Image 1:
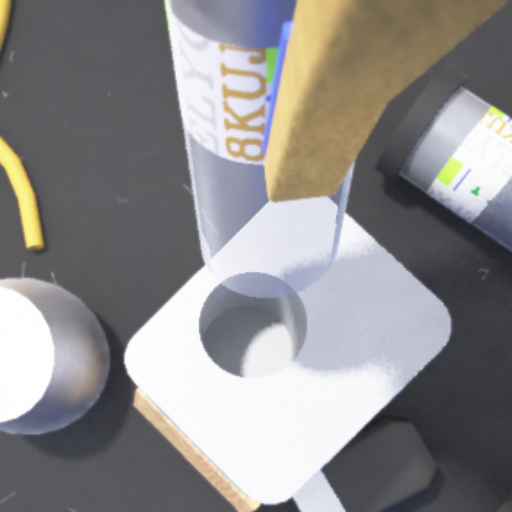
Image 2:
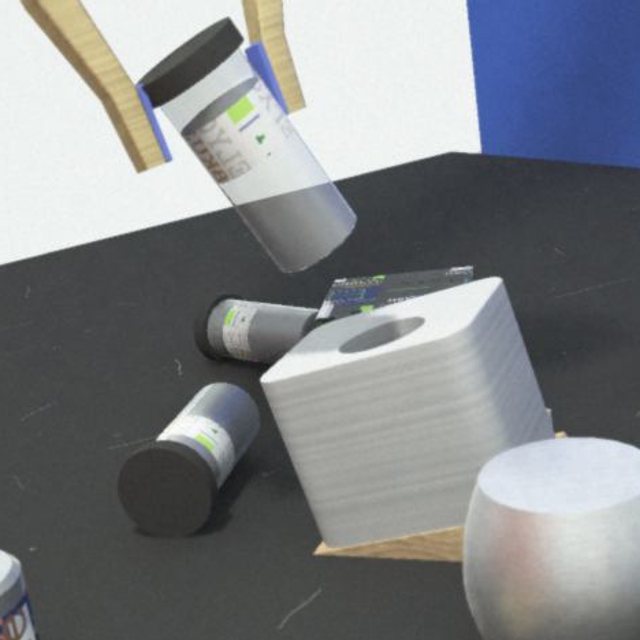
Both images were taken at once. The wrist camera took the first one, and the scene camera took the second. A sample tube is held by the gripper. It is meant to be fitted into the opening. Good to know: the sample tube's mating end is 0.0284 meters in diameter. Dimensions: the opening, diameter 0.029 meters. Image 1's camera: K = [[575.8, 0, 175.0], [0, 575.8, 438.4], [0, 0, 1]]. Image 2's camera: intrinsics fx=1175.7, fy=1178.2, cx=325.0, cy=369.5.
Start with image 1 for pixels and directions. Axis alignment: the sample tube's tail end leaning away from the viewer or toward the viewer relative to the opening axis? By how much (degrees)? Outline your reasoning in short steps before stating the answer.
Tip at (269, 243)
30 mm back along its center line: (271, 119)
If it were straight, that would be at (286, 167)
The difference has a component of 49.4 px away from the viewer
At about 6.08 px/mm, that's 49.4 / 6.08 = 8.1 mm
Its tail end leans asin(8.1 / 30) = 16° that way, so its tip points toward the viewer
Answer: Away, 16 deg
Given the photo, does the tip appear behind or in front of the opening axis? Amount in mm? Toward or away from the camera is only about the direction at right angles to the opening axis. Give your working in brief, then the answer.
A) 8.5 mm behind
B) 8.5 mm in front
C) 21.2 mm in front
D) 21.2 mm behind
Image 1: tip at (269, 243), opening at (252, 324)
Image 2: tip at (319, 245), opening at (381, 335)
Let g be the gap along the axis, d the offset away from image 1's camera, and s the offset to the right in image 1
s ≈ -0.9 mm
In image 1 it looks 17.0 mm out along the axis: 0.26 g + 0.97 d + 0.01 s = 17.0
In image 2 it looks 32.4 mm out along the axis: 0.98 g - 0.03 d + 0.22 s = 32.4
Solving: g = 33.5 mm, d = 8.5 mm
Answer: A
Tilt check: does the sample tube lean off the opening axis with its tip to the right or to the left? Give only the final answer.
Right
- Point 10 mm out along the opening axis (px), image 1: (255, 314)
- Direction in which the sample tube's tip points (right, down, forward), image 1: [0.14, 0.36, 0.92]
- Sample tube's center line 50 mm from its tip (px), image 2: (223, 111)
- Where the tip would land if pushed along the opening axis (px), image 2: (357, 345)
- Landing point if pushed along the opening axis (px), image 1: (257, 293)
